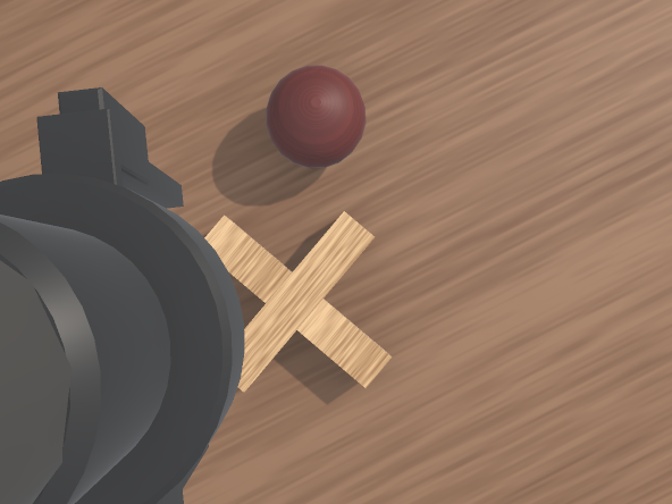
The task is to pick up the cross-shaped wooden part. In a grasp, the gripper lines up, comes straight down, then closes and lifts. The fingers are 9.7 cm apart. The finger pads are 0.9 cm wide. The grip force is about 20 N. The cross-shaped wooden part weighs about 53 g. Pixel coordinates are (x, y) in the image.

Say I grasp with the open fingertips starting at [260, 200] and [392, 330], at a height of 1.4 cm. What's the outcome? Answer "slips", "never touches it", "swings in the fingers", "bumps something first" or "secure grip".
secure grip
